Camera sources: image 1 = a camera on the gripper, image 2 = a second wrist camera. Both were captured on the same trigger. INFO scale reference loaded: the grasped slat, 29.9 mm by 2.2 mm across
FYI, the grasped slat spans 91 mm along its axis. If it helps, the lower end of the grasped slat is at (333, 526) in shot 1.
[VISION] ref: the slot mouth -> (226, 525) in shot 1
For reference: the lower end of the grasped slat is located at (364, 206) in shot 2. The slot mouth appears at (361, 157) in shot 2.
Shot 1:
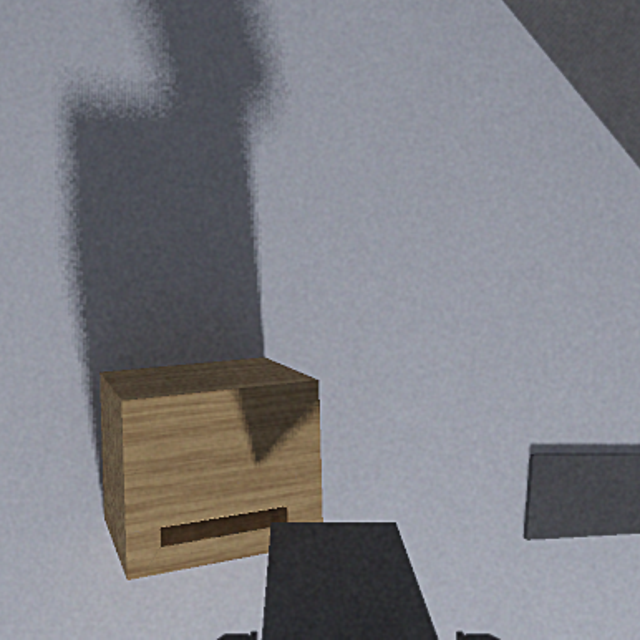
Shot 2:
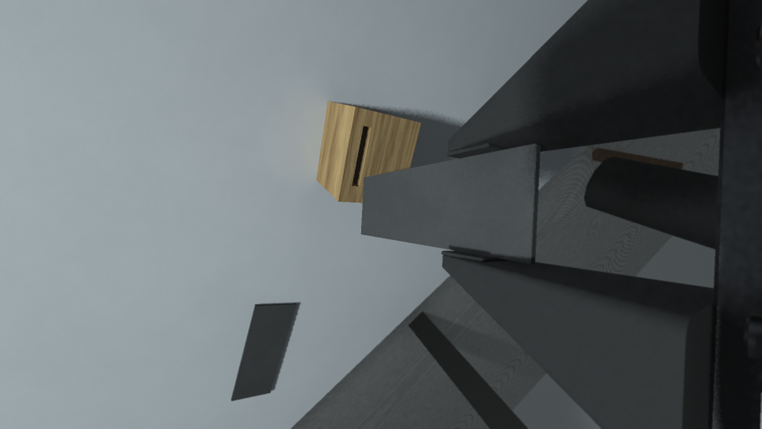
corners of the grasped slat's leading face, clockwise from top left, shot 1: (270, 521), (395, 521), (395, 530), (270, 530)
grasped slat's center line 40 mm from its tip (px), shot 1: (345, 609)
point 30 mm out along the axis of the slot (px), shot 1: (267, 577)
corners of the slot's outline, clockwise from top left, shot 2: (363, 126), (371, 127), (359, 186), (352, 185)
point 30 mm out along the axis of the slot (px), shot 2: (389, 172)
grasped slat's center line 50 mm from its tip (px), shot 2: (427, 205)
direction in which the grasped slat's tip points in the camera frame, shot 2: [-0.53, -0.02, 0.85]
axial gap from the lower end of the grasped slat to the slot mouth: 12.7 mm
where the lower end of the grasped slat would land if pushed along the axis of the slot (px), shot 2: (354, 197)
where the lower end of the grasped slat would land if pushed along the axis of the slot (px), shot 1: (312, 508)

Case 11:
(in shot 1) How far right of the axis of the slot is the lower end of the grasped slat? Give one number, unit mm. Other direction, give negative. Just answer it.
+22.9

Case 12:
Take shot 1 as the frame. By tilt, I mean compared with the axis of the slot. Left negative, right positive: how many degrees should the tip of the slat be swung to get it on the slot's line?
-21°

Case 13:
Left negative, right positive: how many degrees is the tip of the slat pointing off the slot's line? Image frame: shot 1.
21°

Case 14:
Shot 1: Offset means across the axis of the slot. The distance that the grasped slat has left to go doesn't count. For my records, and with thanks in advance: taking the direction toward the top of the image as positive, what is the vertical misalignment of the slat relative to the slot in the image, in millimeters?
+1.2 mm

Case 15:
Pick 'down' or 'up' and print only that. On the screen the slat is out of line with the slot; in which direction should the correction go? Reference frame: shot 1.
down
